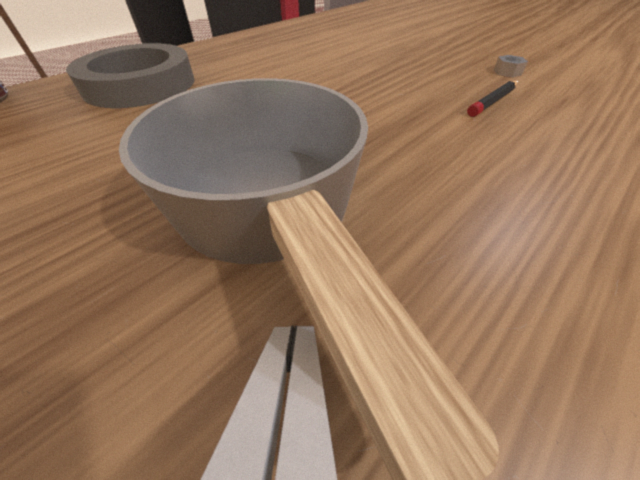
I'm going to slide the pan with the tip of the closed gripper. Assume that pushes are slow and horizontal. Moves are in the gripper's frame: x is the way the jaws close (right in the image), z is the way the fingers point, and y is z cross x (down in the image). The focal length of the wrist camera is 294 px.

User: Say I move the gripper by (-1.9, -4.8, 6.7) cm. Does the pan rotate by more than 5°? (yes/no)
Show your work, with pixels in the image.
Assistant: The push goes from (294, 332) to (267, 198).
In the image, it goes mostly up.
The center of mass is at (262, 179). Projected to the push's height, it's at (264, 192).
The push's line passes through the center of mass.
Pushing up, through the center of mass, slides it with almost no turn.
Answer: no

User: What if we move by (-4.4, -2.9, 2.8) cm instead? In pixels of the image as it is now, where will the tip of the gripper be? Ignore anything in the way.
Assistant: (202, 246)

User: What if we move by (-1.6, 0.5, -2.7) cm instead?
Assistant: (235, 394)

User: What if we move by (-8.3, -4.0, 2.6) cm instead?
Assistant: (111, 225)
